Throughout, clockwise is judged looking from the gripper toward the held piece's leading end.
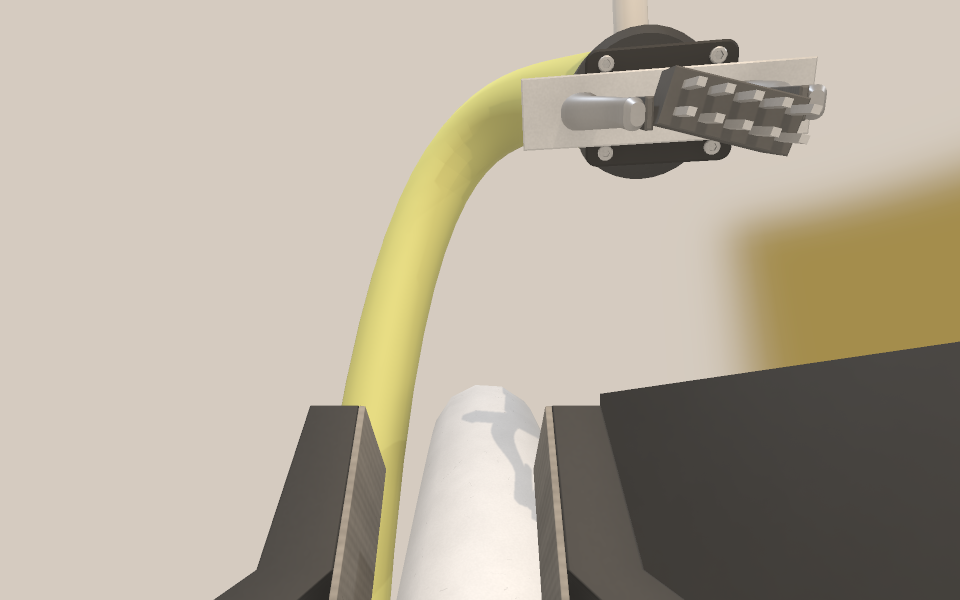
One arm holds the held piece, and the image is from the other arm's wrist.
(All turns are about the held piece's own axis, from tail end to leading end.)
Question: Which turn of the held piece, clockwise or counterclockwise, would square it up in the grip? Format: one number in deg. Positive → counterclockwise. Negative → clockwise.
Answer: -17
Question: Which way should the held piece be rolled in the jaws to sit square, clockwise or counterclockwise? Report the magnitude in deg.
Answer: clockwise, 17°
